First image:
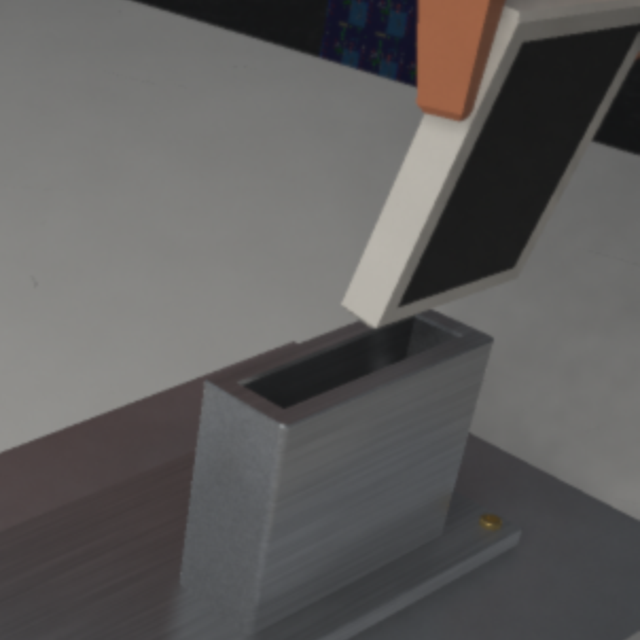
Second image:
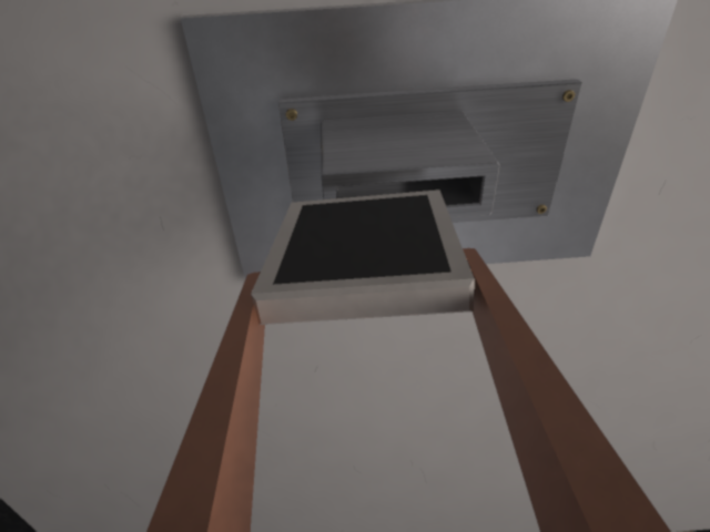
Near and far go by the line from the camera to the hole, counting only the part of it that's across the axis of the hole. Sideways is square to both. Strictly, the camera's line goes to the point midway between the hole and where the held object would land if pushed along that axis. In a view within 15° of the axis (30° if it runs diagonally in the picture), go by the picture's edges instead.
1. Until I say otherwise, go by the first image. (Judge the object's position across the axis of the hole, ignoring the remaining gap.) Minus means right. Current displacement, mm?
-12.8 mm

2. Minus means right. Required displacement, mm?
12.8 mm

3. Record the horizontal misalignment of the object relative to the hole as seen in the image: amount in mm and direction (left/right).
12.8 mm right

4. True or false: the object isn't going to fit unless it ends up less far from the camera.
True

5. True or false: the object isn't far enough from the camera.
False

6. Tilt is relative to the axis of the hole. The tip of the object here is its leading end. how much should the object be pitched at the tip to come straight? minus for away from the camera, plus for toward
+2°

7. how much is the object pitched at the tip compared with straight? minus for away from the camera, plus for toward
-2°

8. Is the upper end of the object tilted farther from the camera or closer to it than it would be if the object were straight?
closer

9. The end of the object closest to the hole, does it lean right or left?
It leans left.

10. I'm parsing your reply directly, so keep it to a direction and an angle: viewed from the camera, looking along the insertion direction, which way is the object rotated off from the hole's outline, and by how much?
counterclockwise 3°

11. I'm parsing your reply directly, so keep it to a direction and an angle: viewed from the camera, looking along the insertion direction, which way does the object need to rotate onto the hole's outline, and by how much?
clockwise 3°

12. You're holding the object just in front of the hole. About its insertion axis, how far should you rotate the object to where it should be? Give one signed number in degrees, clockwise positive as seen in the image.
+3°
